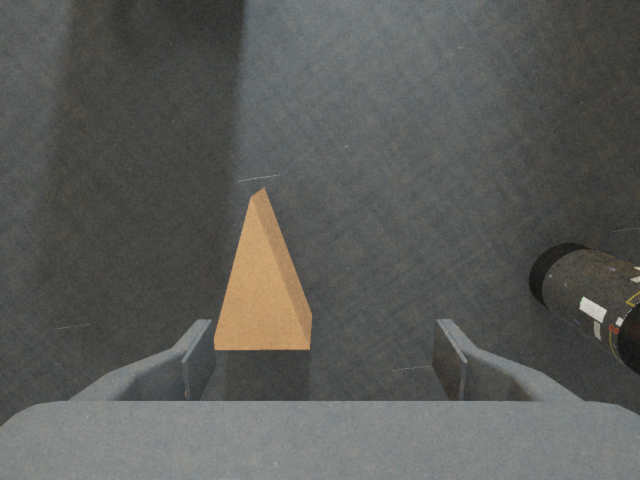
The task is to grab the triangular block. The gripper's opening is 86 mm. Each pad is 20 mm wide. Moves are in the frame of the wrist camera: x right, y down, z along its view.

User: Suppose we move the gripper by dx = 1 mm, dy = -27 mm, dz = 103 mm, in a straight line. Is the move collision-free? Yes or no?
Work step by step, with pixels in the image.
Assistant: Path of the gripper's tip: (323, 342) to (323, 258)
Height above the table: 96 mm to -11 mm
After 55 mm, a finger hits the triangular block at (242, 305).
Answer: No

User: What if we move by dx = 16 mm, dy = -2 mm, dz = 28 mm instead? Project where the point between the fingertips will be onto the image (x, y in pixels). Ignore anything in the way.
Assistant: (356, 320)

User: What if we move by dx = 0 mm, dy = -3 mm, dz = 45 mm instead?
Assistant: (322, 311)

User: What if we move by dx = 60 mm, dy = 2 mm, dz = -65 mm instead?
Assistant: (614, 443)

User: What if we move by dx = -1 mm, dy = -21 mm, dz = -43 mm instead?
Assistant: (321, 310)

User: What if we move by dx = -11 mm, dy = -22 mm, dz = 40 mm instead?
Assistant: (300, 275)

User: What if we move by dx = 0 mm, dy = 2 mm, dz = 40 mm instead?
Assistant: (322, 323)

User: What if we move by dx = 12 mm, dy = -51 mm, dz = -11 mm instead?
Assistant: (356, 209)

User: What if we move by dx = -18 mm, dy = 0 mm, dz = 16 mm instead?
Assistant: (281, 331)
